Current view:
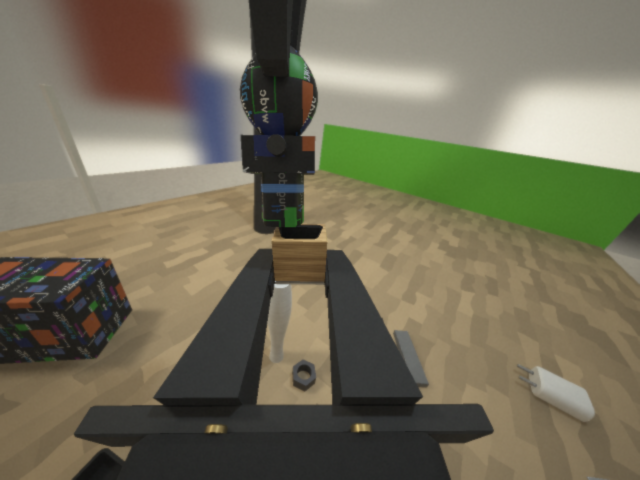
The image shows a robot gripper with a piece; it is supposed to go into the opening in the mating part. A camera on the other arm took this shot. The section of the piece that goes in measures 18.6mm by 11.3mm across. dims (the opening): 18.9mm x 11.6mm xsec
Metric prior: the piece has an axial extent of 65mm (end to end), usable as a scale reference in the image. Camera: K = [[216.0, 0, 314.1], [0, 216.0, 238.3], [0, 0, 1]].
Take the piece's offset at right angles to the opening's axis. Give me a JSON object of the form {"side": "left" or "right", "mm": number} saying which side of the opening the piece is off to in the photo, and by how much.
{"side": "left", "mm": 7.8}
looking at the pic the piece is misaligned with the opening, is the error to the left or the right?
to the left
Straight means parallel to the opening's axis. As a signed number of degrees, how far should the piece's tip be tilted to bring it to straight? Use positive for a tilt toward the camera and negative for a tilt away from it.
-17.7°
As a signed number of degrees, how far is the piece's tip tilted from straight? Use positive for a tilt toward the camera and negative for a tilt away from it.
+17.7°
